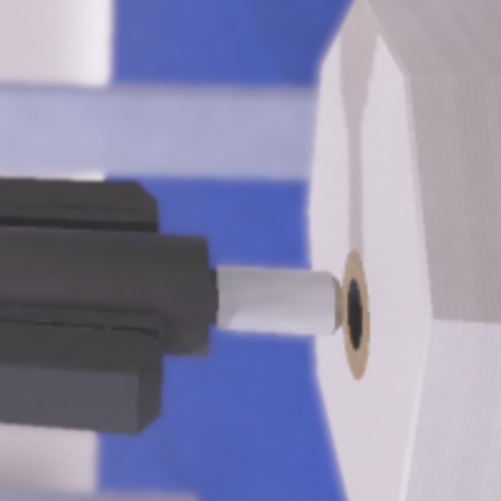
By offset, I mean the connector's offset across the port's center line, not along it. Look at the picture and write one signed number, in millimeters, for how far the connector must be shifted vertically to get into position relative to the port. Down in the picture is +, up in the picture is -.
+0.8 mm

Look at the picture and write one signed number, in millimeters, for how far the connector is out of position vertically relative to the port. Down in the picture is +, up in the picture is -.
-0.8 mm

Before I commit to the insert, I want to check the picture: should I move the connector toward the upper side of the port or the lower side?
Move it toward the lower side in the picture.
